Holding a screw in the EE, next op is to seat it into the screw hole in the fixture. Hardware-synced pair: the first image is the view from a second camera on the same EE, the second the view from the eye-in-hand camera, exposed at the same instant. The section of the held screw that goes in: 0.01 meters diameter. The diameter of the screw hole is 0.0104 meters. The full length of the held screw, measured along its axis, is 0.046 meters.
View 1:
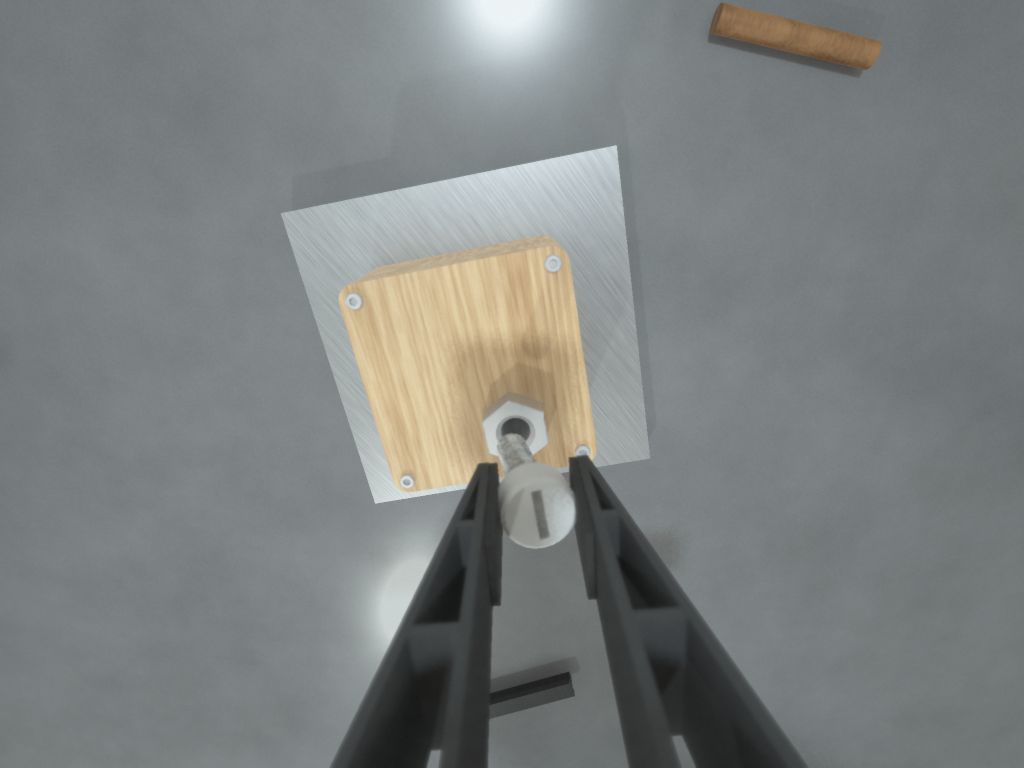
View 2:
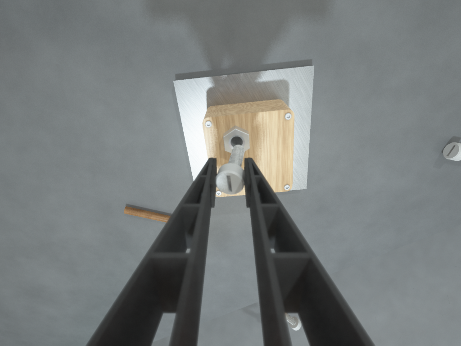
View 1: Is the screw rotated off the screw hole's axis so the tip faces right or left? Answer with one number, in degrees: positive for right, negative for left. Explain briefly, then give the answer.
Tip at [511, 447]
30 mm back along its center line: [528, 487]
If it were straight, that would be at [511, 498]
The difference has a component of 17.3 px right
At about 3.72 px/mm, that's 17.3 / 3.72 = 4.7 mm
Its back end leans asin(4.7 / 30) = 9° that way, so its tip points left
So: -9
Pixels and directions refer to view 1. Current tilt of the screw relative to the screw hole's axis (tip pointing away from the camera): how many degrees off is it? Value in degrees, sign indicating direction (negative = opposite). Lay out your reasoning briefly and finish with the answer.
Tip at [511, 447]
30 mm back along its center line: [528, 487]
If it were straight, that would be at [511, 498]
The difference has a component of 10.5 px closer to the camera
At about 3.22 px/mm, that's 10.5 / 3.22 = 3.3 mm
Its back end leans asin(3.3 / 30) = 6° that way, so its tip points farther from the camera
So: 6
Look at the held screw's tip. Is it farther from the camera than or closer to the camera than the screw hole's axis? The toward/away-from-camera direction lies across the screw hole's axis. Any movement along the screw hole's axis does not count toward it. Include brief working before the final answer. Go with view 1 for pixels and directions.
View 1: tip at [511, 447], screw hole at [515, 433]
View 2: tip at [238, 150], screw hole at [236, 142]
Let g be the gap along the axis, d the offset away from view 1's camera, and s the offset to the right in view 1
s ≈ -1.5 mm
In view 1 it looks 4.4 mm out along the axis: 0.44 g + 0.9 d + 0.01 s = 4.4
In view 2 it looks 5.7 mm out along the axis: 0.36 g - 0.92 d - 0.14 s = 5.7
Solving: g = 12.4 mm, d = -1.1 mm
So: Closer
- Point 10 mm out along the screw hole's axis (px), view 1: [515, 446]
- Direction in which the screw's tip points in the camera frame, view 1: [-0.15, -0.24, 0.96]
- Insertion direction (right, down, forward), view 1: [0.00, -0.35, 0.94]
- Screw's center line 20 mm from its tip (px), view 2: [235, 163]
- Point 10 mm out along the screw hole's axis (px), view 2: [237, 147]
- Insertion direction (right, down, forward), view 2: [0.00, -0.48, 0.88]
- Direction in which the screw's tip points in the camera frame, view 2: [0.16, -0.55, 0.82]
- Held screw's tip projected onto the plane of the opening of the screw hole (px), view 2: [238, 144]
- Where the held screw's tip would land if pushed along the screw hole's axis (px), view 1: [511, 430]
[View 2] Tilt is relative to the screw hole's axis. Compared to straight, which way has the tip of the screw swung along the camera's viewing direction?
Toward the camera
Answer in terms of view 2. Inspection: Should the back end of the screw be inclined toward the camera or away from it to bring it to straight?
The back end should be inclined 5° toward the camera.
